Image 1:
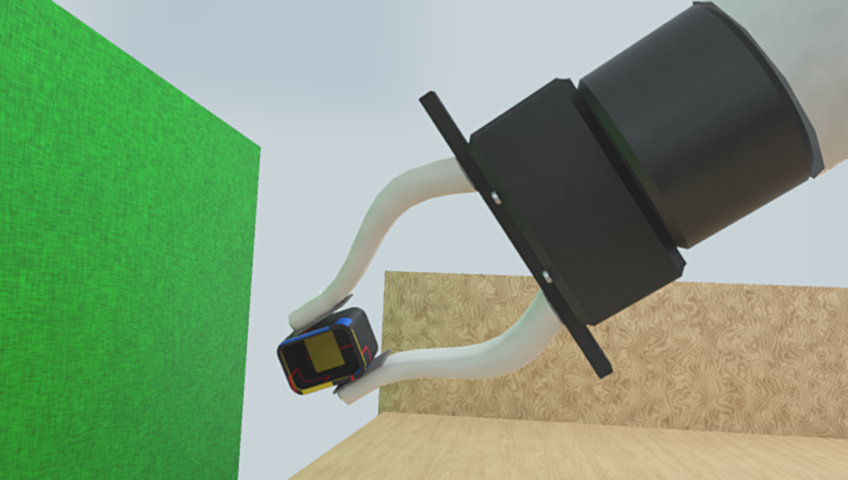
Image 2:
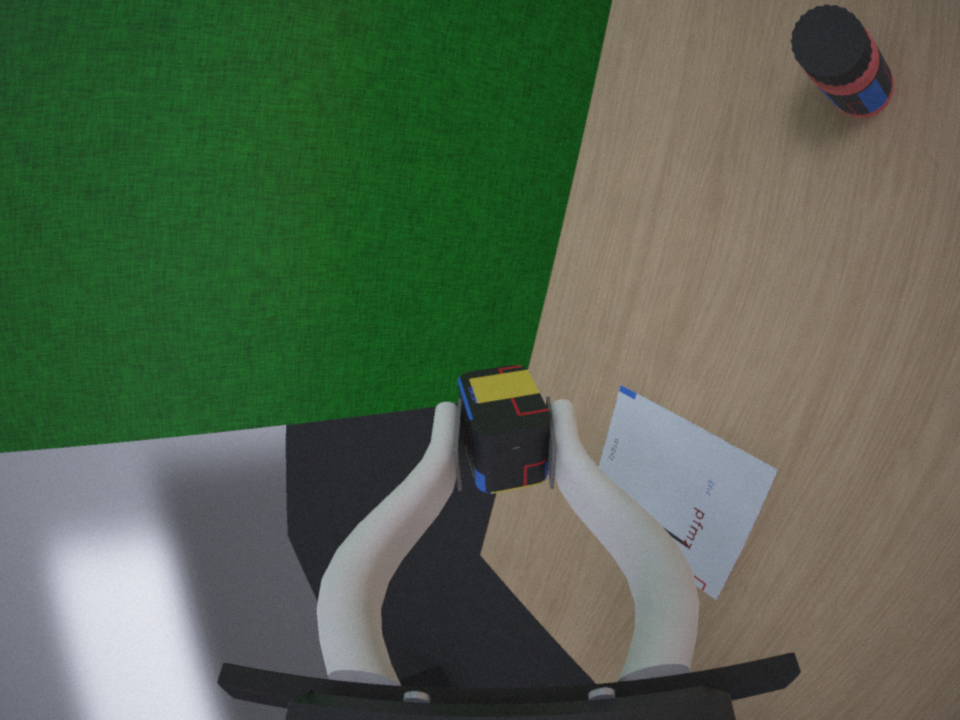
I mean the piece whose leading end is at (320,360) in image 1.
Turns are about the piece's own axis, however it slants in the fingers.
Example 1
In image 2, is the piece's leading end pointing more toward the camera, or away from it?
Away

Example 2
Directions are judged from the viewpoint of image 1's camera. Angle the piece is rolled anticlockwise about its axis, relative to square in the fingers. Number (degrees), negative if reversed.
-13
